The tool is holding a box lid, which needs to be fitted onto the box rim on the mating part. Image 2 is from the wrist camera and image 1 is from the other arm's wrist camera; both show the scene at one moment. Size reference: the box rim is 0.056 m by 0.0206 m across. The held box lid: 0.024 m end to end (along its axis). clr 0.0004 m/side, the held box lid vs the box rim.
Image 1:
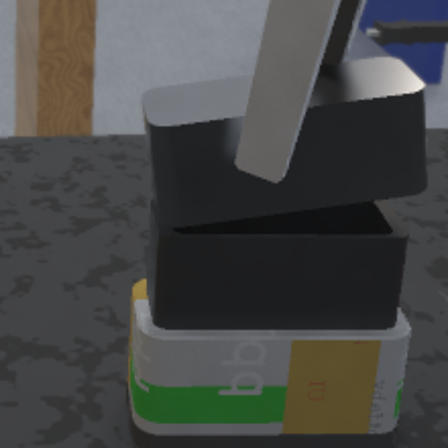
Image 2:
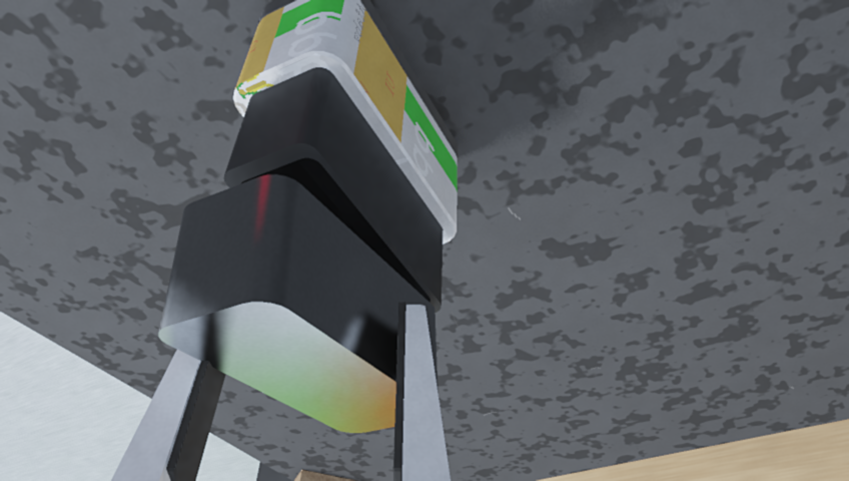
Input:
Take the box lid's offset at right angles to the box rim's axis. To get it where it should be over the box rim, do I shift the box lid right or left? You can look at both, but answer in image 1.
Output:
left
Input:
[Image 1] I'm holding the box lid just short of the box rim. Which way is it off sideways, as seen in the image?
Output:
Right.
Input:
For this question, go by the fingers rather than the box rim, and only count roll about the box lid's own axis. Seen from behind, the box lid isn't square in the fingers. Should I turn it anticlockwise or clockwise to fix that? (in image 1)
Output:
clockwise
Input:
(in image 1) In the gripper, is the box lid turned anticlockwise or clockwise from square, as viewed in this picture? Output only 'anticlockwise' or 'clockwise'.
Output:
anticlockwise
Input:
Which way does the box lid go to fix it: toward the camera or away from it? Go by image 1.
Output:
Toward the camera, 3 mm.
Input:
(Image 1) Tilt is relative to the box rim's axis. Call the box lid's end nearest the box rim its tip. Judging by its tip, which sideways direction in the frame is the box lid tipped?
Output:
Right
